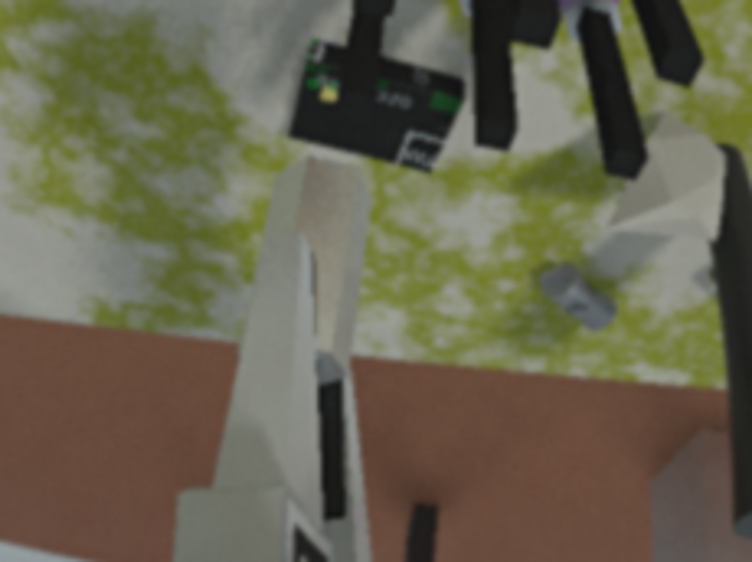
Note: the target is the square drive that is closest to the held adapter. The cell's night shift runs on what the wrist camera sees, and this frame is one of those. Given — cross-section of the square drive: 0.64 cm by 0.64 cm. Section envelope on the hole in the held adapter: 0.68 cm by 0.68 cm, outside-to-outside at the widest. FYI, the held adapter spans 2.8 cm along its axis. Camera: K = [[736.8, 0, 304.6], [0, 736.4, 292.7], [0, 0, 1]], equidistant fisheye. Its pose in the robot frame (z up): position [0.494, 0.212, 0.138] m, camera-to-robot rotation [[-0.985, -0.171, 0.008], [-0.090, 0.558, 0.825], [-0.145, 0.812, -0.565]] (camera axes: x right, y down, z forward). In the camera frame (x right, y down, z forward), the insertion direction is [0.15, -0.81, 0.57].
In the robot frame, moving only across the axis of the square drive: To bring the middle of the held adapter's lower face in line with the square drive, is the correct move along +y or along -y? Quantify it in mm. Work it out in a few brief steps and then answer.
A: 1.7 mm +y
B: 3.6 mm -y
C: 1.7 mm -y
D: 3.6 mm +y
Move right ≈ 2.5 mm, along [-1.00, -0.01, 0.00]
Move to the far side ≈ 3.6 mm, along [-0.01, 1.00, 0.00]
y: 2.5 × -0.01 + 3.6 × 1.0 = 3.6 mm
So: D

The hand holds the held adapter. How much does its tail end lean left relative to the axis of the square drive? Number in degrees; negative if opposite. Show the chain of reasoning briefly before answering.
Leading end at (324, 185)
10 mm back along its center line: (314, 244)
If it were straight, that would be at (314, 239)
The difference has a component of 0.0 px right
At about 7.5 px/mm, that's 0.0 / 7.5 = 0.0 mm
Its tail end leans asin(0.0 / 10) = 0° that way
So: 0

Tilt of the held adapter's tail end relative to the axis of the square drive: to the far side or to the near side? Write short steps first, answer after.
If it were straight, the held adapter would be seen about 47° from end-on
It's seen about 53° from end-on
Its tail end leans 53 - 47 = 6° to the far side, so its leading end points to the near side
So: Far side

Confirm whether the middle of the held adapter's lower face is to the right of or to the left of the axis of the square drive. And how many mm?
Left, 2.5 mm

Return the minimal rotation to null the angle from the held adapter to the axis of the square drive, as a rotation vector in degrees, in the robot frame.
[6, 0, 0]

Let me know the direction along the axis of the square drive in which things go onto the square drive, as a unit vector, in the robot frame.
[0.00, 0.00, -1.00]

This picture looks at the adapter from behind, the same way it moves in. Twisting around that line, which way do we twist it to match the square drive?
Counterclockwise.

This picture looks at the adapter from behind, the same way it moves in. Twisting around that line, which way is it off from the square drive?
Clockwise.

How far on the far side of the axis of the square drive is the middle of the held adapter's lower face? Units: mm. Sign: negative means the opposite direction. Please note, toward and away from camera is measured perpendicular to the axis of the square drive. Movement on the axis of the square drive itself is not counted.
-3.6

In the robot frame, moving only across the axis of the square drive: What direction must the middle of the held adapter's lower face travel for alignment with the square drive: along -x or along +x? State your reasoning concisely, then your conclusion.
Move right ≈ 2.5 mm, along [-1.00, -0.01, 0.00]
Move to the far side ≈ 3.6 mm, along [-0.01, 1.00, 0.00]
x: 2.5 × -1.0 + 3.6 × -0.01 = -2.5 mm
So: -x

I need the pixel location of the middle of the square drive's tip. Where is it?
(353, 108)

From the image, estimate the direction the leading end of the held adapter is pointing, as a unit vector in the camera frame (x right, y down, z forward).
[0.15, -0.87, 0.47]

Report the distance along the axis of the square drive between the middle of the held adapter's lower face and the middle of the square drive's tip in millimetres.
21.6 mm

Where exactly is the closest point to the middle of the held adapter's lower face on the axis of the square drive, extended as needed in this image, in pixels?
(338, 204)

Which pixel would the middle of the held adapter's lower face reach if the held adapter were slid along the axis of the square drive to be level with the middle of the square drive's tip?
(341, 89)
